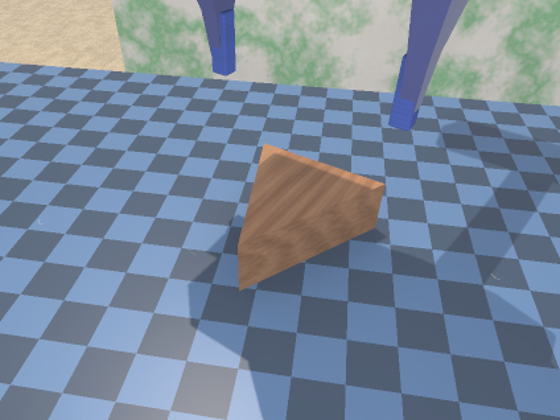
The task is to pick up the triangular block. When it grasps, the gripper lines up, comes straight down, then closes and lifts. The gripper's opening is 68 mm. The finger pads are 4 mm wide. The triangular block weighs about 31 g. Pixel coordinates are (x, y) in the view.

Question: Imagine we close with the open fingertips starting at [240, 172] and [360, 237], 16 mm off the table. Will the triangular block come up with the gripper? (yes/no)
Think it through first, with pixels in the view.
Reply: Way in: clear.
The fingers overlap it by 9 mm from their tips.
Width at the pads: 44 mm
Once gripped, the pads press on it about 25° from head-on.
Weight: about 31 g
Center of mass: [295, 209], 1 mm horizontally from the middle of where it's gripped
The pads can hold that.
Answer: yes
